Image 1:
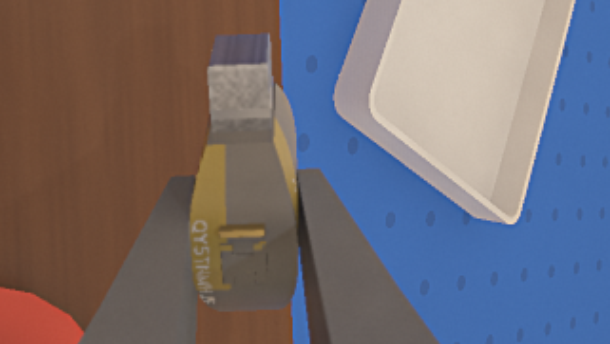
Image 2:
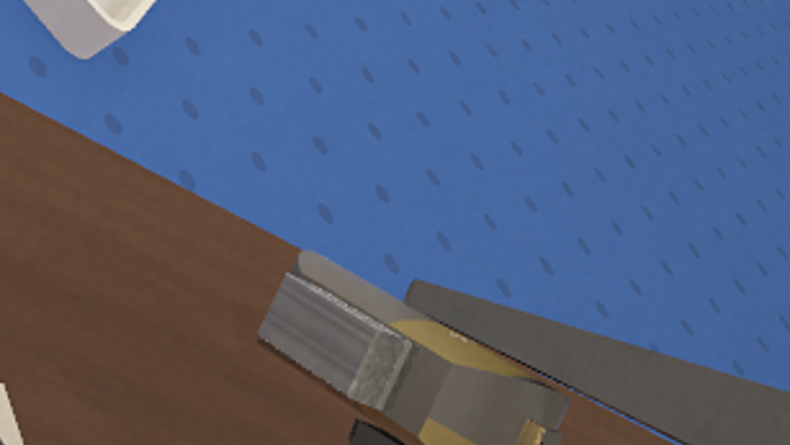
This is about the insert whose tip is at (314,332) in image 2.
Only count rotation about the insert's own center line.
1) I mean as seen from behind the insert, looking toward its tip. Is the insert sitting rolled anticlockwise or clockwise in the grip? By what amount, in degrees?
anticlockwise, 4 degrees
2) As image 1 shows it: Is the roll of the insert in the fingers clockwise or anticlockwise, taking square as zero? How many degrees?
clockwise, 4 degrees
